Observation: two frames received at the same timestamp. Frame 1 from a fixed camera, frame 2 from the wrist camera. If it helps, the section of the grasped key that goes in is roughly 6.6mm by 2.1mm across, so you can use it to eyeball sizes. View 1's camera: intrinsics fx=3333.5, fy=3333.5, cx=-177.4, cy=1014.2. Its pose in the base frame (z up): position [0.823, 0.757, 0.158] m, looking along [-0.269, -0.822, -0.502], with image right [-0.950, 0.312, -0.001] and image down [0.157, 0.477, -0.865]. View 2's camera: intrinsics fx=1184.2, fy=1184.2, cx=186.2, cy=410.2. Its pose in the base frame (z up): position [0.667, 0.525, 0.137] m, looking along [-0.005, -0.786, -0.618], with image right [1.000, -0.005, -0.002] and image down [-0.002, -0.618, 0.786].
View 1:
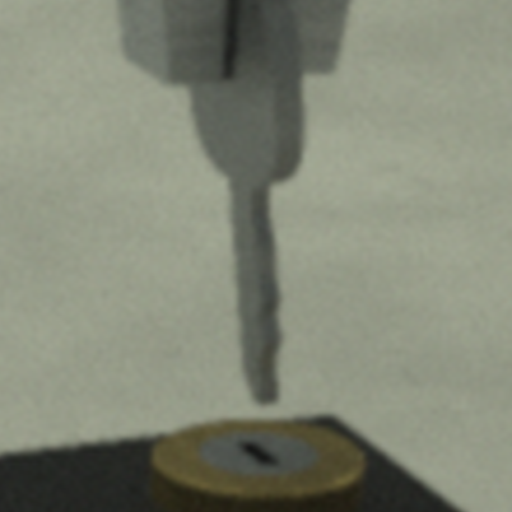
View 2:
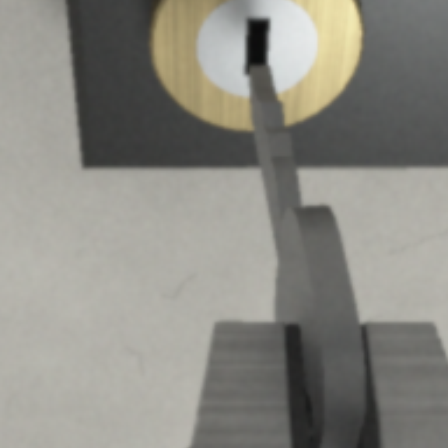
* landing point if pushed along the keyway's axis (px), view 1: (262, 457)
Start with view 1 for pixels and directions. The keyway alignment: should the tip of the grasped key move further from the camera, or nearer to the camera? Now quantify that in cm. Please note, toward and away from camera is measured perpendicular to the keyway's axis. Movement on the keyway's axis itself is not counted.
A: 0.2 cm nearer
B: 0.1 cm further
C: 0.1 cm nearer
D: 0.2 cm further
B
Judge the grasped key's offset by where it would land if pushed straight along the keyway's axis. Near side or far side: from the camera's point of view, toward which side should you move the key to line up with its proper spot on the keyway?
Far side
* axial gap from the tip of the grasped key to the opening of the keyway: 0.6 cm
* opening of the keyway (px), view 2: (257, 47)
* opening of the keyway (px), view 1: (258, 454)
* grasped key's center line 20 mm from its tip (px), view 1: (253, 214)
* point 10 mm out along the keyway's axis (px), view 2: (260, 107)
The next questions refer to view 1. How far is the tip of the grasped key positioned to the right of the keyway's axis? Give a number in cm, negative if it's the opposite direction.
0.0
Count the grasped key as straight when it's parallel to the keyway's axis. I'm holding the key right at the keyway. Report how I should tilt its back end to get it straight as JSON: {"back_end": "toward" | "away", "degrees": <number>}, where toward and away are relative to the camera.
{"back_end": "toward", "degrees": 2}
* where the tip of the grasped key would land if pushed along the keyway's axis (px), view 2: (257, 38)
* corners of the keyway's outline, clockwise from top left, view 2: (246, 17), (270, 17), (267, 75), (243, 75)
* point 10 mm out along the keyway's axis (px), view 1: (264, 363)
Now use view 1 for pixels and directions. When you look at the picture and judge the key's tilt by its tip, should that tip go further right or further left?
The tip should go further left.
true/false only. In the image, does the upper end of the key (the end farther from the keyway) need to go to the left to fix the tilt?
false
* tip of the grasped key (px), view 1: (266, 402)
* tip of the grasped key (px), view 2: (259, 73)
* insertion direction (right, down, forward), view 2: [0.00, -0.79, 0.62]
